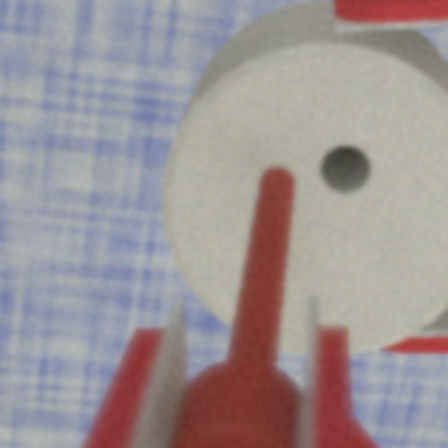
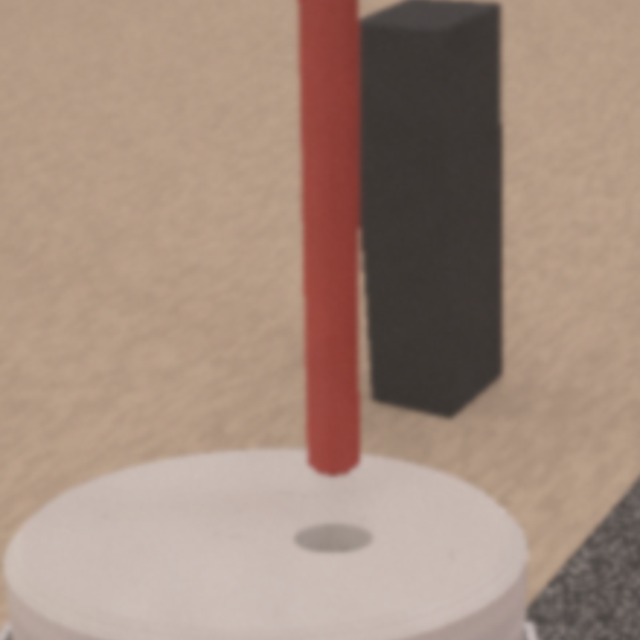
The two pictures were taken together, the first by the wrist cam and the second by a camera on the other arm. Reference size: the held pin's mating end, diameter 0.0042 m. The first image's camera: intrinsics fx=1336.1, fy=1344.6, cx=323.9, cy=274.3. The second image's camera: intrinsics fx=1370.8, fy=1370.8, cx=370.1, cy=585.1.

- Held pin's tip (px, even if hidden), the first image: (277, 181)
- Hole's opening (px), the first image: (345, 169)
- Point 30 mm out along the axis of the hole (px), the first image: (346, 265)
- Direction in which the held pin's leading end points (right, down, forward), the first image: [0.01, -0.38, 0.93]
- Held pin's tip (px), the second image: (333, 470)
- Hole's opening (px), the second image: (333, 538)
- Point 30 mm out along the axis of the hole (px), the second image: (328, 110)
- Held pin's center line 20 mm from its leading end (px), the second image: (330, 209)
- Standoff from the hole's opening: 2.5 mm
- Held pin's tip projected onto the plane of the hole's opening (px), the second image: (333, 501)
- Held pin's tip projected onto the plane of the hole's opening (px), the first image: (278, 174)

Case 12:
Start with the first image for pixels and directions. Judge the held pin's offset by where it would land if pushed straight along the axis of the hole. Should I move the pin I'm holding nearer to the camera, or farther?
I should move it nearer.
